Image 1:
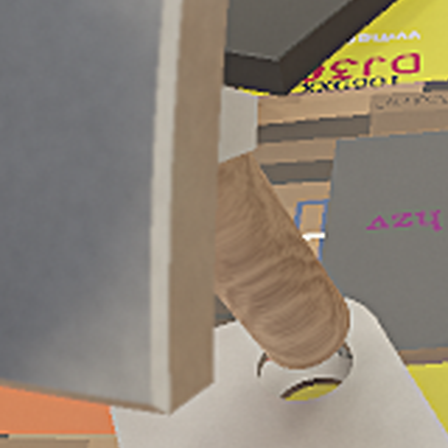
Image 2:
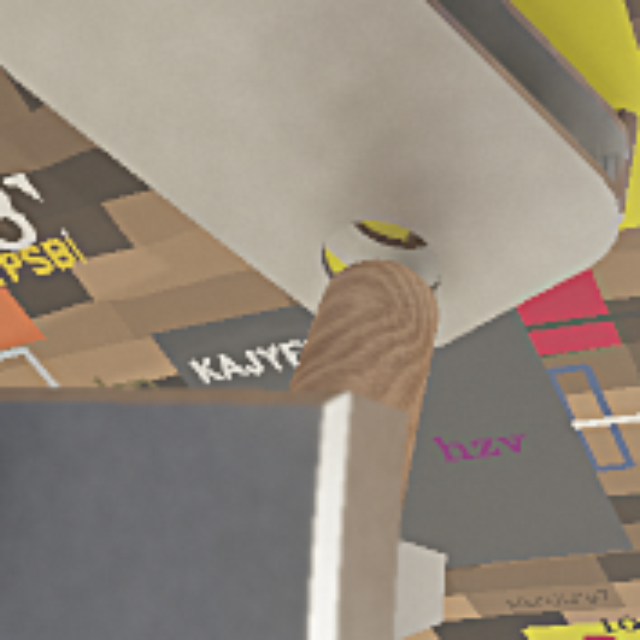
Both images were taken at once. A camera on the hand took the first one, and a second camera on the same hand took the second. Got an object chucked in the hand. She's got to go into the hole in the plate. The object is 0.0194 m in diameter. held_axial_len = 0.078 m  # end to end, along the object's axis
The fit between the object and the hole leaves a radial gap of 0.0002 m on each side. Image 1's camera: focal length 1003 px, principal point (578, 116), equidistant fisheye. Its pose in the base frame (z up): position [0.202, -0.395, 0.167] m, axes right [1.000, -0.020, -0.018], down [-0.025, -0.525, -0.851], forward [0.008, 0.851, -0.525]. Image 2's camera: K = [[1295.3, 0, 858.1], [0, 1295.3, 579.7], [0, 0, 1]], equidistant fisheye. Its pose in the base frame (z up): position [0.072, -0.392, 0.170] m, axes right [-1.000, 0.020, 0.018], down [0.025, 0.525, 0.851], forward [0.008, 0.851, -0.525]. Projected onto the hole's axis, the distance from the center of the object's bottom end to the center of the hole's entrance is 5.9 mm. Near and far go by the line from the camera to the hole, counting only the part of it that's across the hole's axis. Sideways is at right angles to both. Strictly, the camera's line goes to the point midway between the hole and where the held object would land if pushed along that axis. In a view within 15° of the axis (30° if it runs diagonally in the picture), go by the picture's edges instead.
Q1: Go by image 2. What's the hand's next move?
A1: Swing the object's tail end 18 deg away from the camera, pivoting on its tip. Shift the object 2 mm left and 4 mm towards the camera. Then slide it straight in.
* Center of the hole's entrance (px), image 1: (304, 364)
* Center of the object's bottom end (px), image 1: (305, 327)
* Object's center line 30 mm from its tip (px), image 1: (243, 242)
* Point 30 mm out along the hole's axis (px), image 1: (274, 248)
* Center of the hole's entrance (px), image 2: (381, 266)
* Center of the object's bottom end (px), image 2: (379, 313)
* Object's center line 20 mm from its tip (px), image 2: (360, 381)
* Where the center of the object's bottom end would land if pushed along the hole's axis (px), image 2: (387, 287)
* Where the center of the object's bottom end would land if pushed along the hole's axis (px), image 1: (310, 347)
